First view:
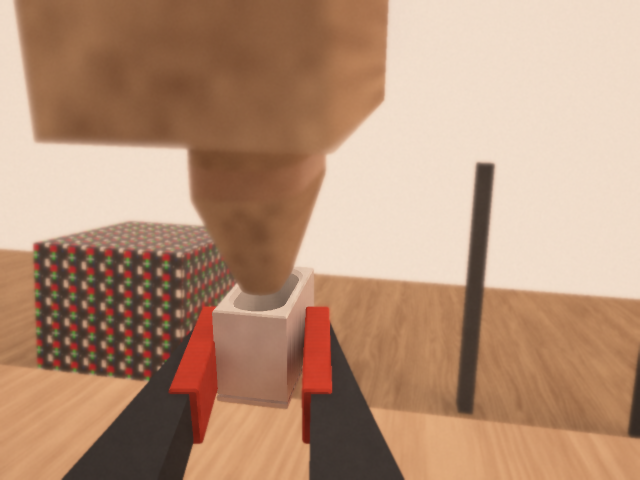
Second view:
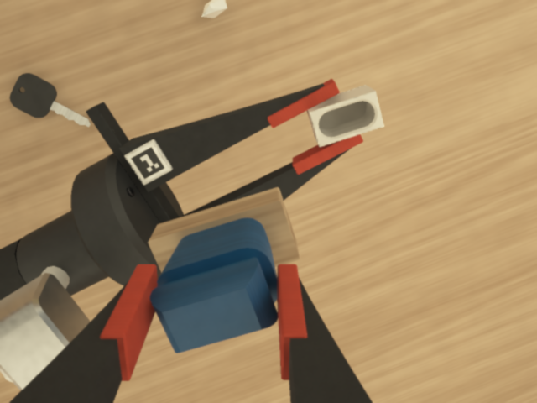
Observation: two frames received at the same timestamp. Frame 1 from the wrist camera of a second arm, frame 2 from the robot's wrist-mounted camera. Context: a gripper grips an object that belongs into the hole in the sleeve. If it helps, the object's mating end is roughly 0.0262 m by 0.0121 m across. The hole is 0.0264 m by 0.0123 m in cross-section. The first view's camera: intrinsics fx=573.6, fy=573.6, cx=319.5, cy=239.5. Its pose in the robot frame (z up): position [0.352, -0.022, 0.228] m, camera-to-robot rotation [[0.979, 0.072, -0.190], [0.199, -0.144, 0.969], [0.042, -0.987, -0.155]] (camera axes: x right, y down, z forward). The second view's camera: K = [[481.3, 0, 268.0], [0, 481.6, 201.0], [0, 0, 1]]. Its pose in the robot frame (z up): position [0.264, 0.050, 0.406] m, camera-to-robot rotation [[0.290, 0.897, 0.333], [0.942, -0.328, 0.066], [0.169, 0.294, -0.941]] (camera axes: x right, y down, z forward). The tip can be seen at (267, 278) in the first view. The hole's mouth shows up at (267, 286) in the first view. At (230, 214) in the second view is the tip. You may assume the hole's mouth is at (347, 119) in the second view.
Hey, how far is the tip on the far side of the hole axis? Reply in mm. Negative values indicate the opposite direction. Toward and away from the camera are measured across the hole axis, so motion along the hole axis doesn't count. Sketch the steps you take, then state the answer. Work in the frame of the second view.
The second view: tip at (230, 214), hole at (347, 119)
The first view: tip at (267, 278), hole at (267, 286)
Let g be the gap along the axis, d the offset away from the second view's camera, and s the offset to the right in the second view
s ≈ -58.5 mm
In the second view it looks -3.2 mm out along the axis: 0.25 g + 0.83 d + 0.51 s = -3.2
In the first view it looks 1.1 mm out along the axis: 0.92 g - 0.15 d + 0.36 s = 1.1
Solving: g = 27.9 mm, d = 23.7 mm
So: 23.7

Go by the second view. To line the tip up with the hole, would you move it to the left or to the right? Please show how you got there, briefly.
Tip at (230, 214), hole at (347, 119)
Gap along the axis ≈ 27.7 mm
Pushed straight in, it lands at (234, 193)
Its miss has a component of 125.0 px to the left
Scale that way ≈ 2.13 px/mm
Offset = 125.0 / 2.13 = 58.7 mm
So: Right

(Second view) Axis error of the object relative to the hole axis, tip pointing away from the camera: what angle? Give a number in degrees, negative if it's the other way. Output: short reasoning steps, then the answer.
Tip at (230, 214)
50 mm back along its center line: (221, 270)
If it were straight, that would be at (221, 270)
The difference has a component of 0.1 px nearer to the camera
At about 2.74 px/mm, that's 0.1 / 2.74 = 0.0 mm
Its tail end leans asin(0.0 / 50) = 0° that way
So: 0

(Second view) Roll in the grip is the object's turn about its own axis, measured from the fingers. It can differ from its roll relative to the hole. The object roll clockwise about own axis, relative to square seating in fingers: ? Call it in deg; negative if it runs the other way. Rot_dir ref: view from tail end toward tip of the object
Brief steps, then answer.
Across its tip, its midline runs from (218, 217) to (242, 210)
Square in the fingers, that would run from (218, 214) to (243, 214)
So it's rolled about 18° anticlockwise
So: -18
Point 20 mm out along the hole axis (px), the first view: (266, 208)
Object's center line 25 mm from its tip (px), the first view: (263, 72)
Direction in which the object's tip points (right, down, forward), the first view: [-0.01, 0.95, 0.31]
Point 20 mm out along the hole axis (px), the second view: (354, 128)
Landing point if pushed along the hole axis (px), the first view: (271, 460)

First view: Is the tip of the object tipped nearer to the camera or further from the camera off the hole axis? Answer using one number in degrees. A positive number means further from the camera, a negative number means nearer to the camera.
0

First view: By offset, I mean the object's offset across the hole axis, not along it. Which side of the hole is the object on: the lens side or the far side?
the lens side

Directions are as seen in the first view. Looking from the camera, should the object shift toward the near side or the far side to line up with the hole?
Far side

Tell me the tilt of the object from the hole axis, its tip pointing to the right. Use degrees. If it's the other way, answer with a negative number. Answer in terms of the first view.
0
